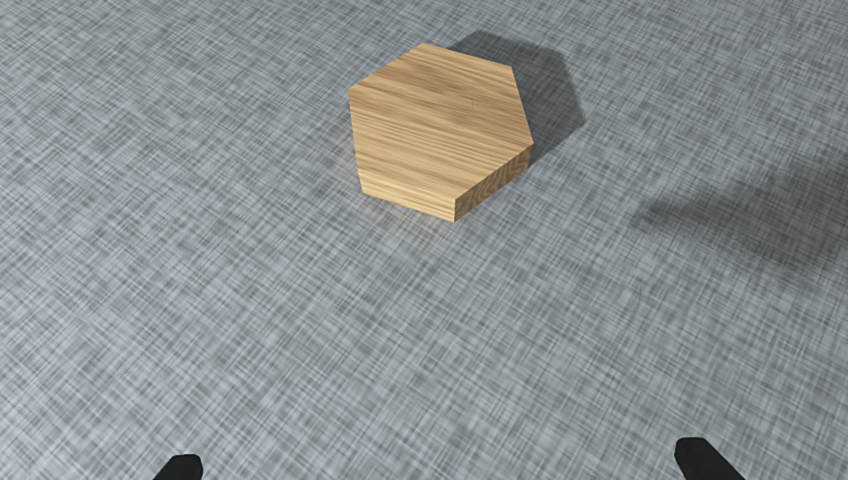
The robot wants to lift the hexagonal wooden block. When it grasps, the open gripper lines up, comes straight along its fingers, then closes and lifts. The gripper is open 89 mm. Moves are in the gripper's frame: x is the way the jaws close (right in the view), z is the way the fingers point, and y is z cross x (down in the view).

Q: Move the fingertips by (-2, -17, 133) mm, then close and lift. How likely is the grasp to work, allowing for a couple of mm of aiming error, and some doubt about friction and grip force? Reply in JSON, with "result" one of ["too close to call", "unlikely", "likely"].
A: {"result": "too close to call"}

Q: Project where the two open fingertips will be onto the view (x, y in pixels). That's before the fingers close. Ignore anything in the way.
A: (309, 173) and (534, 165)

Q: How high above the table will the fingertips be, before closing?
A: 9 mm

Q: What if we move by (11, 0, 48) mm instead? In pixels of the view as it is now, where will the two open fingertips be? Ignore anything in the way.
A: (306, 326) and (641, 314)

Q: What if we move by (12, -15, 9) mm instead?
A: (263, 366) and (726, 350)
